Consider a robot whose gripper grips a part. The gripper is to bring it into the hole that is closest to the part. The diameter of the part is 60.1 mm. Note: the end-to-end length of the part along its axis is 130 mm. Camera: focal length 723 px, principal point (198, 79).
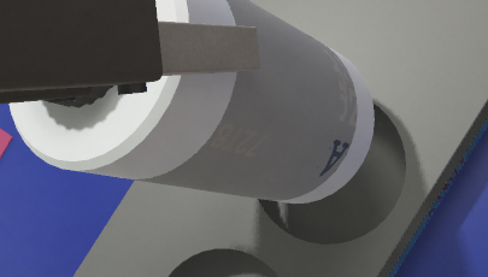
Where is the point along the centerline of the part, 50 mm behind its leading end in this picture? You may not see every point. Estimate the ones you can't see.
(229, 98)
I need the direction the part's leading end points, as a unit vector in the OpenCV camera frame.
[0.56, 0.21, 0.80]
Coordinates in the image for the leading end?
(299, 123)
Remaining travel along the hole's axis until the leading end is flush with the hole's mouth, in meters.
0.0290 m
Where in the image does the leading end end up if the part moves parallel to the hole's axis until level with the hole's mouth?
(317, 138)
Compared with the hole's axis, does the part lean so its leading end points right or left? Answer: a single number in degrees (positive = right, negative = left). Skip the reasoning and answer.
12
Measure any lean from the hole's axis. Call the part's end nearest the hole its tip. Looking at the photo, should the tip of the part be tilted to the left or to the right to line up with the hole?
To the left.
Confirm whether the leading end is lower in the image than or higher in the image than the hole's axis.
Higher
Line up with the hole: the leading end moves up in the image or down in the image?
Down
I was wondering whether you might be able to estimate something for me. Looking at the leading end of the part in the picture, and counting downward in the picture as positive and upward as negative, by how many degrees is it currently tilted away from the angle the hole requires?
-2°
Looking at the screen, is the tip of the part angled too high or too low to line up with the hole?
Too high
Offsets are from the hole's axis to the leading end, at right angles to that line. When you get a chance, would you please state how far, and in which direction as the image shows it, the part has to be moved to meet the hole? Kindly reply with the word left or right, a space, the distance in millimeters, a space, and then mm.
right 2.9 mm
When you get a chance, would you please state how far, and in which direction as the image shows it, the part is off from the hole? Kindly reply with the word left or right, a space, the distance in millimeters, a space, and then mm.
left 2.9 mm
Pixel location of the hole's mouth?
(325, 164)
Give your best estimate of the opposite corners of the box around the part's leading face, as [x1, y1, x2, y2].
[236, 51, 370, 198]
